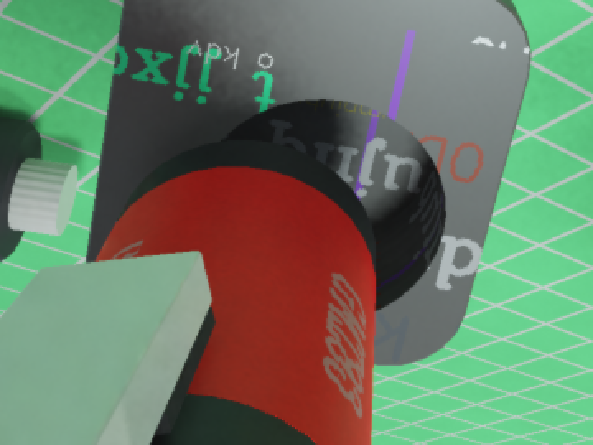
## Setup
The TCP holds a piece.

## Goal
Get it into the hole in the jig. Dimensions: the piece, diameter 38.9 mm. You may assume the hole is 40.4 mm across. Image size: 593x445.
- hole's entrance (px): [321, 215]
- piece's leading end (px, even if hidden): [248, 250]
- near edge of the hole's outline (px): [340, 100]
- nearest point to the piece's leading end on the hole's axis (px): [319, 239]
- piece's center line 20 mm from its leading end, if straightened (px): [232, 324]
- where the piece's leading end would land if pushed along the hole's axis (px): [253, 226]
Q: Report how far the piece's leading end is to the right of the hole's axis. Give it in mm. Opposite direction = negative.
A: -10.3
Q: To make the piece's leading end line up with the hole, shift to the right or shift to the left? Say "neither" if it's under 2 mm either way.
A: right
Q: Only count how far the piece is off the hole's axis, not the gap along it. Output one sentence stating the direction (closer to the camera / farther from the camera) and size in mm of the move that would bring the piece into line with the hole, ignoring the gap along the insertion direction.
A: Move it 3.3 mm closer to the camera.
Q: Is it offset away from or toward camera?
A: Away
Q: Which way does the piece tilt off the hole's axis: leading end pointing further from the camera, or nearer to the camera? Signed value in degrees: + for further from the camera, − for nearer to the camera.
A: -0.5
